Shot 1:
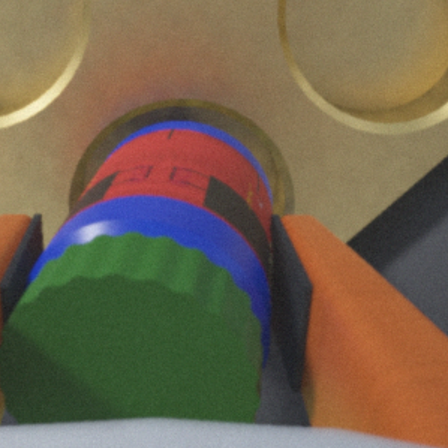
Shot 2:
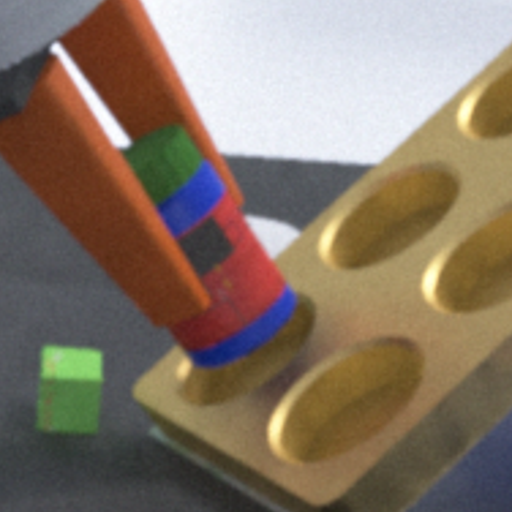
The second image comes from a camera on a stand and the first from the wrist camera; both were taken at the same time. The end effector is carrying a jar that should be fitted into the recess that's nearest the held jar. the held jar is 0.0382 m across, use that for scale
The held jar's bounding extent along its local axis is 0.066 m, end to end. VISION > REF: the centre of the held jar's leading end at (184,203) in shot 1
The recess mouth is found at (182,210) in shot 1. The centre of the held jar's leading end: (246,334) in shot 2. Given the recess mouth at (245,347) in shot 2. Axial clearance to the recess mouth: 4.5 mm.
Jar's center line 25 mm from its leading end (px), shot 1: (167,256)
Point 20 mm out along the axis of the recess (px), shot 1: (185,246)
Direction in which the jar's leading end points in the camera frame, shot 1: [0.17, -0.50, 0.85]
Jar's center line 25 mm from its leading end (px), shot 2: (202,268)
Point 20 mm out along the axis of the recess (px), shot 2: (210,300)
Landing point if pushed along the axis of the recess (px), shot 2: (253,344)
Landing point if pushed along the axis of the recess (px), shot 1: (183,197)

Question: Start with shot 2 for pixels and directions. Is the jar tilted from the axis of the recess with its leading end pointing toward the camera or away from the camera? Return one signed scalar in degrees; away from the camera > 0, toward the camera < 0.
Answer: -9

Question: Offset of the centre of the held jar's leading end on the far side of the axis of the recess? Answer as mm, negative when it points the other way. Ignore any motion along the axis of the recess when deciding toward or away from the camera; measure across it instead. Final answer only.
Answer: -2

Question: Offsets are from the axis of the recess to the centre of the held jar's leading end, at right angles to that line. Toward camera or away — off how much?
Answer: 2 mm toward the camera.
